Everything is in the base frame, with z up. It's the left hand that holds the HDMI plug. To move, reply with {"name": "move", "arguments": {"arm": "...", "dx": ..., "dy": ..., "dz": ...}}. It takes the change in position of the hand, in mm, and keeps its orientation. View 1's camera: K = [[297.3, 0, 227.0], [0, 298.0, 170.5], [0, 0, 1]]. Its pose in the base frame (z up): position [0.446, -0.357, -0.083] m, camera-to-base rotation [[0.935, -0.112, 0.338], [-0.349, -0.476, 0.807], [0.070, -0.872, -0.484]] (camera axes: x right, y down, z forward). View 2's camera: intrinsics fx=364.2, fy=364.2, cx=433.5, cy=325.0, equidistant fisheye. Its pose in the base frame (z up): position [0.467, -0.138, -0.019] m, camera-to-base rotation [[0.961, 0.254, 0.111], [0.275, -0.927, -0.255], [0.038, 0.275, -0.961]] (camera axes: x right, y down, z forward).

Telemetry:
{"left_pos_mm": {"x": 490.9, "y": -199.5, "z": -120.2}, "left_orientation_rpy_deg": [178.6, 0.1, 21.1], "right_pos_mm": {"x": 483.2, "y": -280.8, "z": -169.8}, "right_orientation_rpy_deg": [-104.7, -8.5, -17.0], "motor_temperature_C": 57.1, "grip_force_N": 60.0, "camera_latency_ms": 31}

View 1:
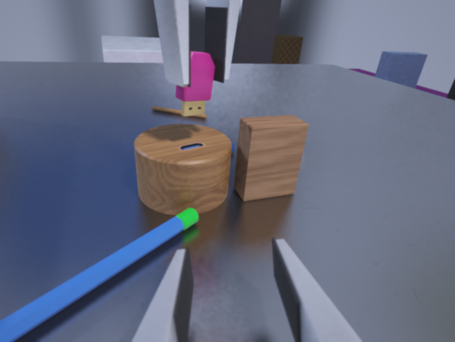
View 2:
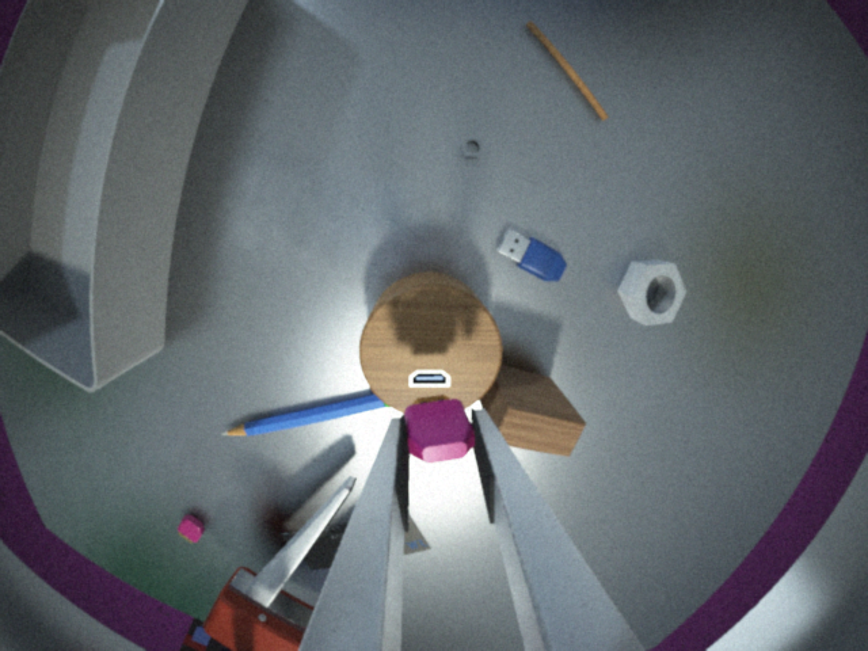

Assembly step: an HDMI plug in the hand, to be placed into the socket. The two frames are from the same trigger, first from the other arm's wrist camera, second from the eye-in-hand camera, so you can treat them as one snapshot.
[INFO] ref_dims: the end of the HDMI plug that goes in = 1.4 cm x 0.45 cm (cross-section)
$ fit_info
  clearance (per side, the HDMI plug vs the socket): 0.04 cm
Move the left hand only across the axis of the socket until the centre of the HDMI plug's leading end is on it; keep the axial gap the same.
{"name": "move", "arguments": {"arm": "left", "dx": 0.0, "dy": 0.3, "dz": 0.0}}
